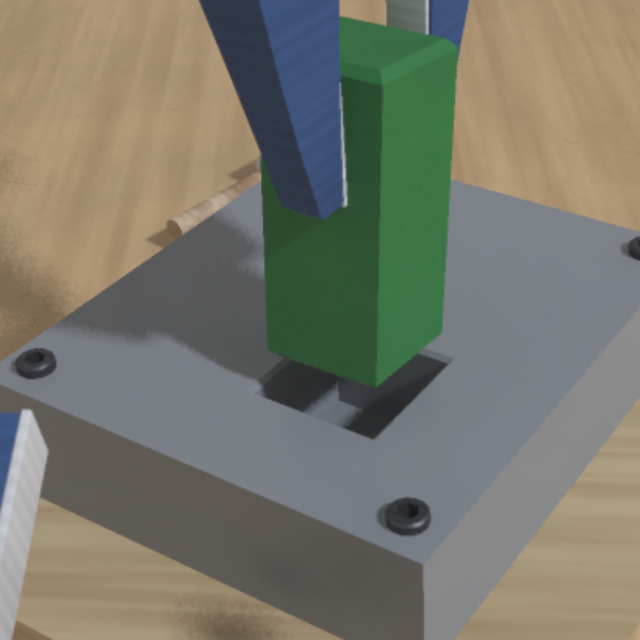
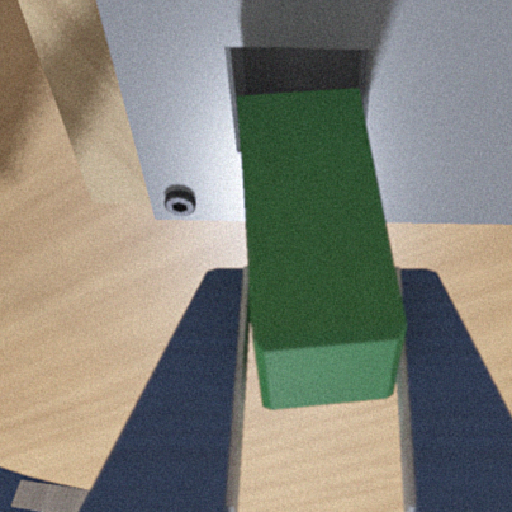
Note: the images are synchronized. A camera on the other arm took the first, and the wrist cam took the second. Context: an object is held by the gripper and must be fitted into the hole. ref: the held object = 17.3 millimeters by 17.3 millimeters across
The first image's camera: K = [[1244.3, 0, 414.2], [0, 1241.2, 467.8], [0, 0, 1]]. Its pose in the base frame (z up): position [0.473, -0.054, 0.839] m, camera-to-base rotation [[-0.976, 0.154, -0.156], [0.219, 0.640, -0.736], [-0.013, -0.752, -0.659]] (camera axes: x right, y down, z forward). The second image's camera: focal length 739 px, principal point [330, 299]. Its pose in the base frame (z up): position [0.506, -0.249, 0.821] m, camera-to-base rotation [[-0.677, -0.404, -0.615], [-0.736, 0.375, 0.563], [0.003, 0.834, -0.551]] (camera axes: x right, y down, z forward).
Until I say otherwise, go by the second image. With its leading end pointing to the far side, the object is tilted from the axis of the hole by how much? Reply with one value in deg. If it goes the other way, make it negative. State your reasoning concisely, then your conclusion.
If it were straight, the object would be seen about 44° from end-on
It's seen about 43° from end-on
Its tail end leans 44 - 43 = 1° to the near side, so its leading end points to the far side
Answer: 1
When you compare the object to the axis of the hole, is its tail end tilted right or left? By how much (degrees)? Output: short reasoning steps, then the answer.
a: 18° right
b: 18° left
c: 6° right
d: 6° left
Leading end at [298, 132]
30 mm back along its center line: [319, 296]
If it were straight, that would be at [294, 298]
The difference has a component of 25.7 px right
At about 7.8 px/mm, that's 25.7 / 7.8 = 3.3 mm
Its tail end leans asin(3.3 / 30) = 6° that way, so its leading end points left
Answer: c
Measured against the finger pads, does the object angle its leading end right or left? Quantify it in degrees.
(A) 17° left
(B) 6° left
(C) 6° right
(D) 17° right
B
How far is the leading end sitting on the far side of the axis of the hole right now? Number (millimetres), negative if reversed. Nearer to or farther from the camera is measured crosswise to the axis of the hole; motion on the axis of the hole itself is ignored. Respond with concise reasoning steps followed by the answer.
The second image: leading end at [298, 132], hole at [299, 105]
The first image: leading end at [356, 348], hole at [351, 374]
Let g be the gap along the axis, d the offset away from the second image's camera, and s the offset to the right in the second image
s ≈ 0.0 mm
In the second image it looks 3.9 mm out along the axis: 0.67 g + 0.74 d = 3.9
In the first image it looks 3.5 mm out along the axis: 0.8 g - 0.36 d + 0.48 s = 3.5
Solving: g = 4.8 mm, d = 0.9 mm
Answer: 0.9
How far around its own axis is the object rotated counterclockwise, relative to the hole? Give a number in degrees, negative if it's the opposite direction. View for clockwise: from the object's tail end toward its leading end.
1
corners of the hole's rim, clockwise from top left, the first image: [253, 389], [333, 319], [447, 359], [372, 435]
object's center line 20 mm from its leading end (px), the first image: [357, 213]
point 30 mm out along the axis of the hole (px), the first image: [340, 181]
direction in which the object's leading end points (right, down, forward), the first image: [-0.04, 0.81, 0.58]
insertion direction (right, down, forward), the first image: [0.01, 0.75, 0.66]
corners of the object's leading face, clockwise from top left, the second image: [245, 96], [349, 89], [346, 163], [253, 170]
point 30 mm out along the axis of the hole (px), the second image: [295, 263]
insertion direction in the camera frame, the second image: [0.00, -0.83, 0.55]
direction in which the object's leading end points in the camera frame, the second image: [-0.11, -0.83, 0.55]
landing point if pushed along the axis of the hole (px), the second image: [299, 109]
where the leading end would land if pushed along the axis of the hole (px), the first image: [357, 376]
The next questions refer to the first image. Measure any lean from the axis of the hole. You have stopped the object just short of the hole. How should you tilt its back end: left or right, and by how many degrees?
Left, 3°
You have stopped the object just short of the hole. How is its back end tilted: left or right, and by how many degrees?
Right, 3°
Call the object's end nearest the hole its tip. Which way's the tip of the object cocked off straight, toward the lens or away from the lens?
Toward
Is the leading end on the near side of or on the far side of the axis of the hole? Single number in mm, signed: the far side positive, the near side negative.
-0.6
